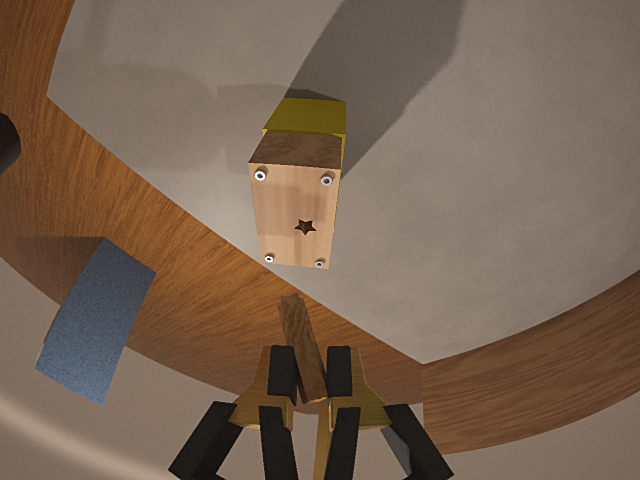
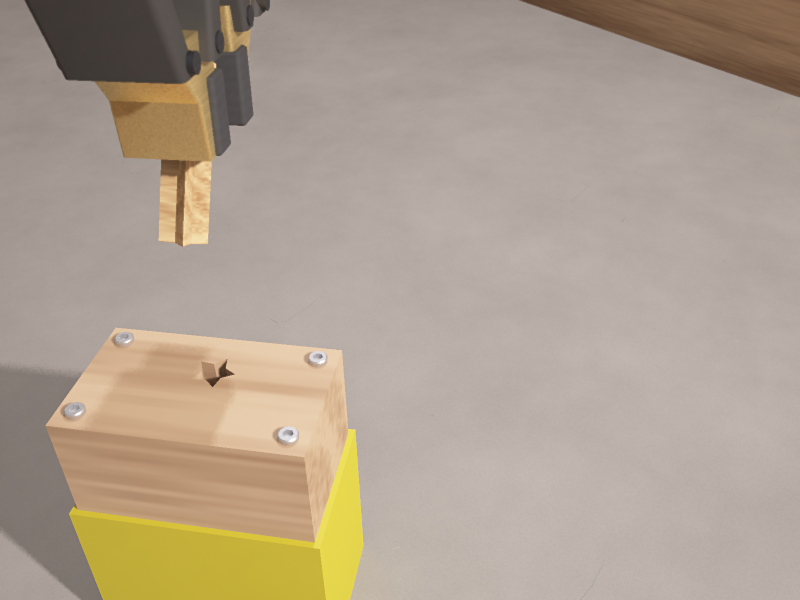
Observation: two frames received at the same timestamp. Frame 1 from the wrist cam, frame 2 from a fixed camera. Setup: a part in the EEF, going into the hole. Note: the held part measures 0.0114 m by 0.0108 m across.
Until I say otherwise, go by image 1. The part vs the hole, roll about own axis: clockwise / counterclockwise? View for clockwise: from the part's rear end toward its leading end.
Counterclockwise
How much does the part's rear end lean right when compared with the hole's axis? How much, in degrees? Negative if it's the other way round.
21
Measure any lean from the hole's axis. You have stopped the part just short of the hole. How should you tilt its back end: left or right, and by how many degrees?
Left, 21°
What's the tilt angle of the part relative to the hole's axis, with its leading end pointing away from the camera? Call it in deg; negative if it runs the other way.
-2
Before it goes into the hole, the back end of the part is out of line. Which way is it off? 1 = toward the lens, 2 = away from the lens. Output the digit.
2
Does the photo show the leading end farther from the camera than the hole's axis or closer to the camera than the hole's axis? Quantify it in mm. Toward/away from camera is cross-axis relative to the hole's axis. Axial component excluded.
0.0 mm
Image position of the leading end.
[289, 299]
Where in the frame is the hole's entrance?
[305, 226]
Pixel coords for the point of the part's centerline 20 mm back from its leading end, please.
[301, 344]
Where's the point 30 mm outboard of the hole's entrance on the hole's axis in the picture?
[297, 274]
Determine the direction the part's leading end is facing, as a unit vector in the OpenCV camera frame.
[-0.28, -0.75, 0.60]
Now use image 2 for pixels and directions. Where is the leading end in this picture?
[183, 241]
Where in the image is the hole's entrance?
[213, 372]
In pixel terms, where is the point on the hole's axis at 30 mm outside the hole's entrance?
[195, 282]
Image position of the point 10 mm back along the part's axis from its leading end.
[185, 200]
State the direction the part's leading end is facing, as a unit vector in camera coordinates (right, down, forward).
[-0.11, 0.95, 0.28]
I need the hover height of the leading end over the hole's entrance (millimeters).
43.2
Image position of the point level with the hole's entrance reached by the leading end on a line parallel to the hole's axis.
[211, 375]
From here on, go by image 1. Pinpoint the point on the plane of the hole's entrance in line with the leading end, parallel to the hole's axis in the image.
[302, 226]
